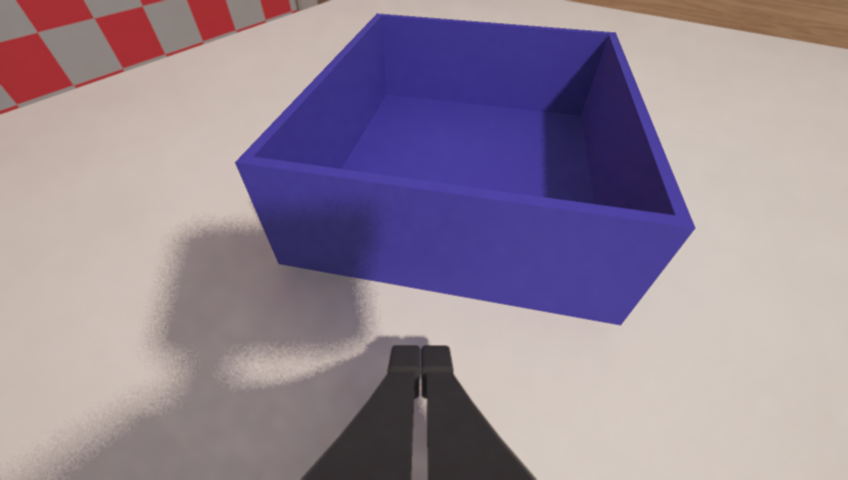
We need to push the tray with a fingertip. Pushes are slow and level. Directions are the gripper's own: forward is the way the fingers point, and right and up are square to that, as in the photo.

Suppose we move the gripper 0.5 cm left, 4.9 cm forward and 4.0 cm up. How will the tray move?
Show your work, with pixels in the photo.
The push goes from (420, 358) to (409, 213).
In the photo, it goes mostly up.
The center of mass is at (468, 146). Projected to the push's height, it's at (467, 154).
The push's line passes left of the center of mass.
Pushing up, left of the center of mass, turns it clockwise.
Answer: It slides, and turns clockwise by about 5° (seen from above).

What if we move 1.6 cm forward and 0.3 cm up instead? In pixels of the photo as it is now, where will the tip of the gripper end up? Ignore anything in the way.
(421, 329)

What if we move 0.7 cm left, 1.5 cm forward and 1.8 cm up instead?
(400, 287)
